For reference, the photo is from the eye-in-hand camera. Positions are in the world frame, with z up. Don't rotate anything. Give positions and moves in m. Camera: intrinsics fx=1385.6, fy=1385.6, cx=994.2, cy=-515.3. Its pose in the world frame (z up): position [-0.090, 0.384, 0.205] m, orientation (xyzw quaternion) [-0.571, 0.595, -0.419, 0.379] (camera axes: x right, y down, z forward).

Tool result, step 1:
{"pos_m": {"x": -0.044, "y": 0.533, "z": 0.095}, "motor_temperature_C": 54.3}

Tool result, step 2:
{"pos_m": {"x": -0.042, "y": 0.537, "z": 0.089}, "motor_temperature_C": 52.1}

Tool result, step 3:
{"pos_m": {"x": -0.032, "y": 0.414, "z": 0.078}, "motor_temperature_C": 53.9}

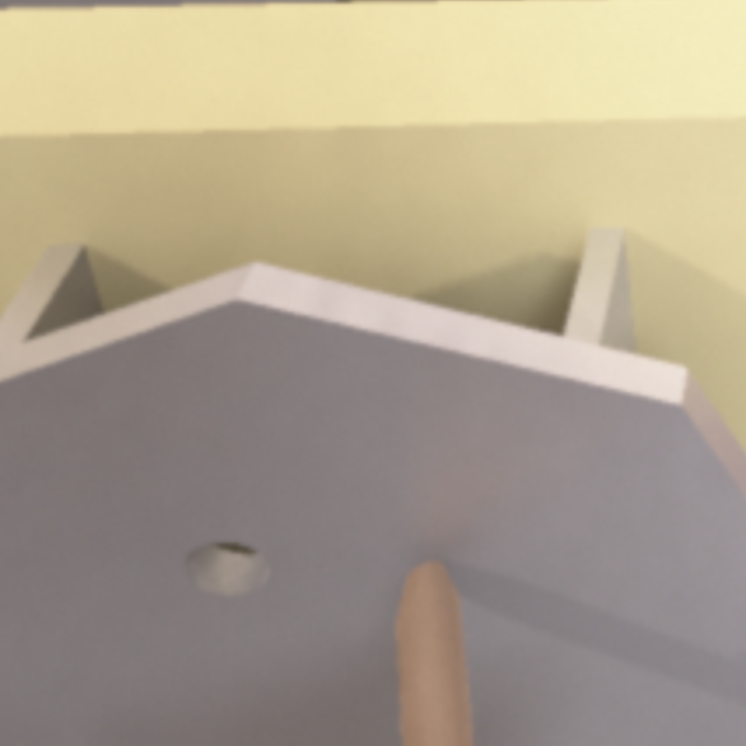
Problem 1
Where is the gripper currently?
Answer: {"x": -0.032, "y": 0.414, "z": 0.078}
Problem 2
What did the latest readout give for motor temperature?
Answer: 53.9 C
